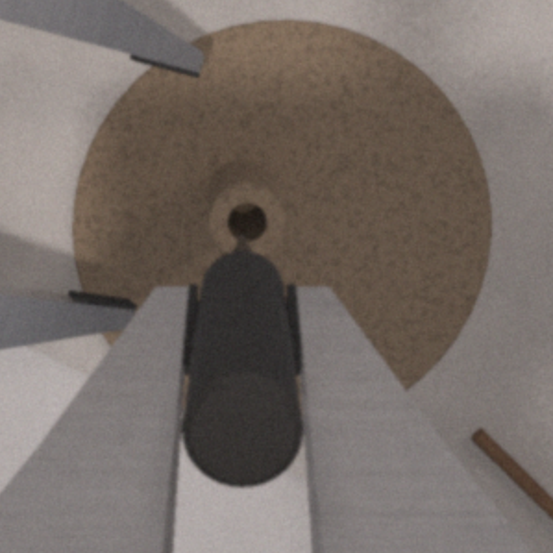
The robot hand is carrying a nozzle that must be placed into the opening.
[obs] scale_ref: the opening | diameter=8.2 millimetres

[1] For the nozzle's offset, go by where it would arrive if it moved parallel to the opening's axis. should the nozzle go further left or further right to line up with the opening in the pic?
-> further right
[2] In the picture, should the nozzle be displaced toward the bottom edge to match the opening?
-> Yes
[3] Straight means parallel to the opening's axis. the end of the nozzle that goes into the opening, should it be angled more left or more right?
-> left
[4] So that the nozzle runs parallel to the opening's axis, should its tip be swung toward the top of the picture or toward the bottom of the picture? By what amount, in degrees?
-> down, 1°
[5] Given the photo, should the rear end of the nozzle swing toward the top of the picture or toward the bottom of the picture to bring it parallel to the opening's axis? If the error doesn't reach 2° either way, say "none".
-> none
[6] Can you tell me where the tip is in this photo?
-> (242, 238)
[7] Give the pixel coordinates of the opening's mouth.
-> (247, 222)
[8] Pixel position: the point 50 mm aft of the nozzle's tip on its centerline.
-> (242, 316)
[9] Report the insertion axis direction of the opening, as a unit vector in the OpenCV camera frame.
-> [-0.03, -0.19, 0.98]
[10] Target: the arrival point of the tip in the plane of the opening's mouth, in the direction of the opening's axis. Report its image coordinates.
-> (238, 210)
